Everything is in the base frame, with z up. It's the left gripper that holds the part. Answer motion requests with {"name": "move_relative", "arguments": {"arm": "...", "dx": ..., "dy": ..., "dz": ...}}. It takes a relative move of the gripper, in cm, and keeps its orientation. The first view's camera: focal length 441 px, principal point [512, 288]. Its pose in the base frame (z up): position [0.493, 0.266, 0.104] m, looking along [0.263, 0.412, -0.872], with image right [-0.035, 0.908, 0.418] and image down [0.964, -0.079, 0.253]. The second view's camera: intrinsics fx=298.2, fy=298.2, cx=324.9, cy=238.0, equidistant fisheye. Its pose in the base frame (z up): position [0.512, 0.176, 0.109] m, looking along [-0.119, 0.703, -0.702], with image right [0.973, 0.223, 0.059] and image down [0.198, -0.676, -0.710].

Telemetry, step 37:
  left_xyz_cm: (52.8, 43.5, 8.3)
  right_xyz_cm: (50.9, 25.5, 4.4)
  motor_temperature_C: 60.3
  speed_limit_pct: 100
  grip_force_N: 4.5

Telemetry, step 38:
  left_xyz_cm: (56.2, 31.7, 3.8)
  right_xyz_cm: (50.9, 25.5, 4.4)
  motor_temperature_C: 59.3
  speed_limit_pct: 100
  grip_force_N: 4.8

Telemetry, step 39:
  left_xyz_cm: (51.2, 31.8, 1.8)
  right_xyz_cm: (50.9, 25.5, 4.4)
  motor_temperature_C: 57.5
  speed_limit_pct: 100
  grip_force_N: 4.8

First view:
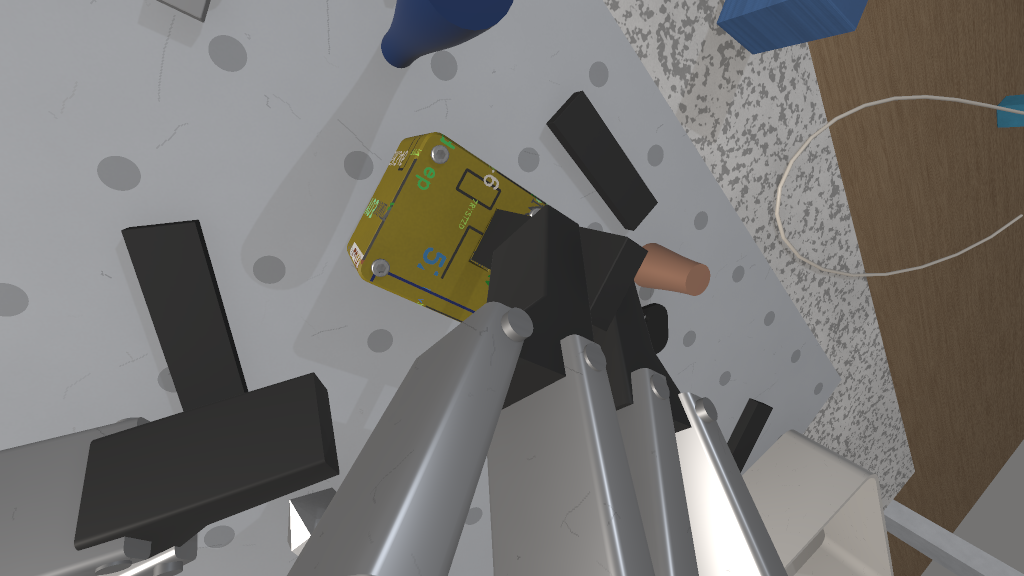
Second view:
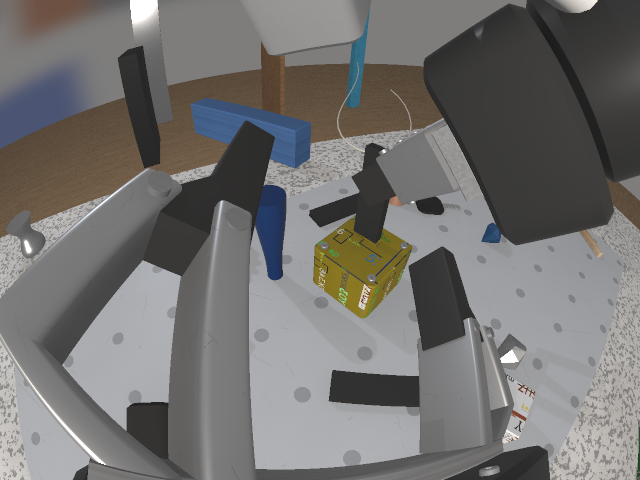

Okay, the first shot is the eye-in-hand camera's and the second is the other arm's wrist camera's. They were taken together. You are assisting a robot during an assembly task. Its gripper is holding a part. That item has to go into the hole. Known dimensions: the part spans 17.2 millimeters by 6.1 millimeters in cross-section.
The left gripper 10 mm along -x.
{"name": "move_relative", "arguments": {"arm": "left", "dx": -1.0, "dy": 0.0, "dz": 0.0}}
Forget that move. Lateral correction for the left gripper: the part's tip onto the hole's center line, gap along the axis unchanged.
{"name": "move_relative", "arguments": {"arm": "left", "dx": 0.1, "dy": 0.1, "dz": 0.0}}
